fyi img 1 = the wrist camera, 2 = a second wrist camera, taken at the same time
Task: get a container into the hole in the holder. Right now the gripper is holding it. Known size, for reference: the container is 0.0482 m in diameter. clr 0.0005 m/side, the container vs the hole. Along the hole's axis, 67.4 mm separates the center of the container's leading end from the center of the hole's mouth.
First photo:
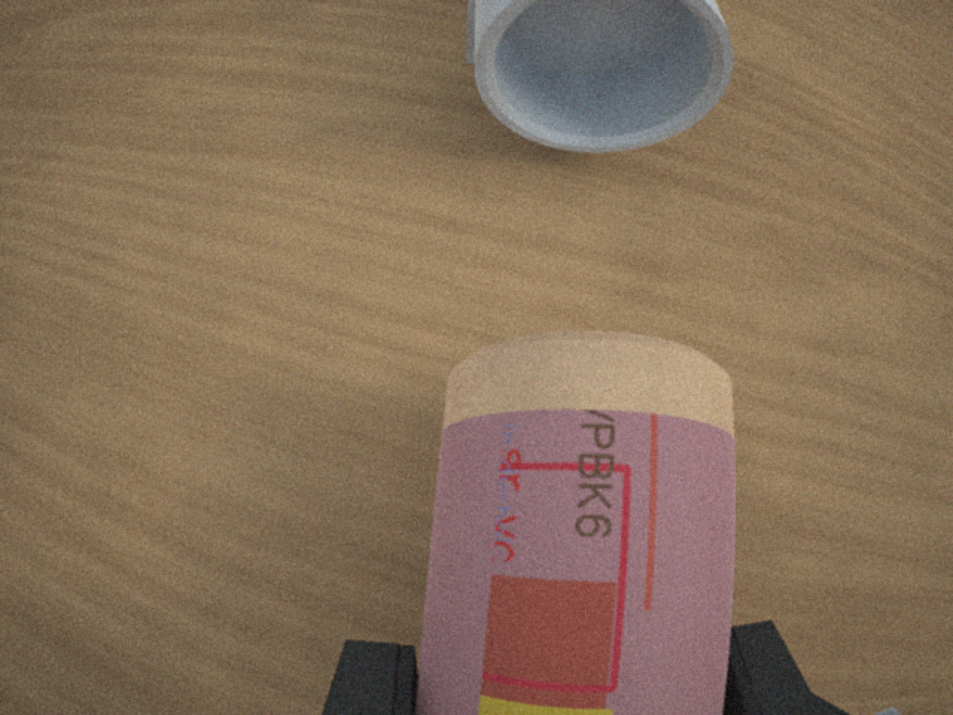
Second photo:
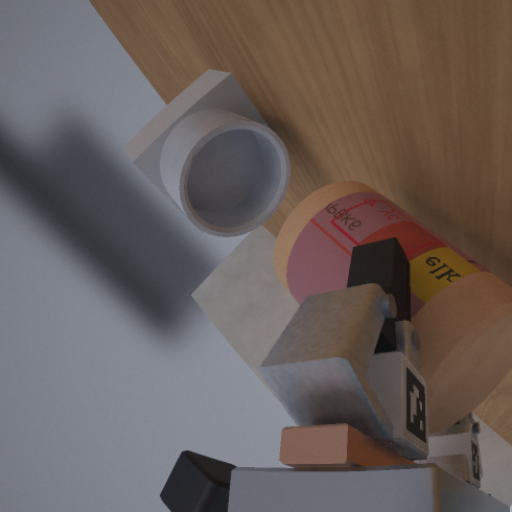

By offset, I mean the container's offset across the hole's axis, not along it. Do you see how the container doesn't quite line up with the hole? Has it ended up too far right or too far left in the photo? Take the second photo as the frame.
It's ended up too far right.
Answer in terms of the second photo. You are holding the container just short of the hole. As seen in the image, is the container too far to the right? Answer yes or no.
Yes
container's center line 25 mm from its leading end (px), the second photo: [370, 275]
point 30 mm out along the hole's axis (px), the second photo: [264, 200]
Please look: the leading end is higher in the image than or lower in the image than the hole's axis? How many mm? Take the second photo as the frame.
5.0 mm lower
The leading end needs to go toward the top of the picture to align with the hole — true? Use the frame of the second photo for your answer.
yes
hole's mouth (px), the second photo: [237, 180]
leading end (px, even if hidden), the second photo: [329, 238]
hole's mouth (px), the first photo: [606, 75]
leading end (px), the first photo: [589, 381]
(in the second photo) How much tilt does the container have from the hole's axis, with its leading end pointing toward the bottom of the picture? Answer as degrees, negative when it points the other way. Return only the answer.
-5
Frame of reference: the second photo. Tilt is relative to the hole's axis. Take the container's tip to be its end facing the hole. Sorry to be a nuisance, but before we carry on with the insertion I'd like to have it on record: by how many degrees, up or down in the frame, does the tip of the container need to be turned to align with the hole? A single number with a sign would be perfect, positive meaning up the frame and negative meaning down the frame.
-5°
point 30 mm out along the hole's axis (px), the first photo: [623, 184]
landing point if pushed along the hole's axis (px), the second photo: [254, 184]
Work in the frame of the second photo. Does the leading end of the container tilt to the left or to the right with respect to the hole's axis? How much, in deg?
1° right
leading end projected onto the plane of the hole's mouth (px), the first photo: [567, 86]
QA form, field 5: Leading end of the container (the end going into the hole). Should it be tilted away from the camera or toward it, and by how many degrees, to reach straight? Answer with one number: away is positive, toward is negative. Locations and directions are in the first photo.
-5°
